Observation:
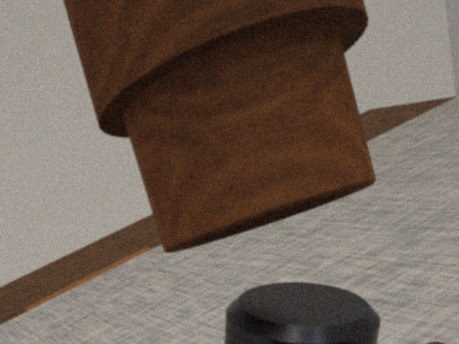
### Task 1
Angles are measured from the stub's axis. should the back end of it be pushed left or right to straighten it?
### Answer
right

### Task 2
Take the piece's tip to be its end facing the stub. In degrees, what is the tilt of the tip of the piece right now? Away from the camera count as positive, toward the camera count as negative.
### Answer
-15°

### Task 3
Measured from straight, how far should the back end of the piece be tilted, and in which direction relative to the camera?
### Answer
15°, toward the camera

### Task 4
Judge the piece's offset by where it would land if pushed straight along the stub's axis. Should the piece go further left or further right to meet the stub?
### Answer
right

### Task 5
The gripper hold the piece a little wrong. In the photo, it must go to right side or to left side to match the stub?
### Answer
Right side

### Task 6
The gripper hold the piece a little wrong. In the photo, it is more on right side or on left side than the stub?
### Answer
Left side
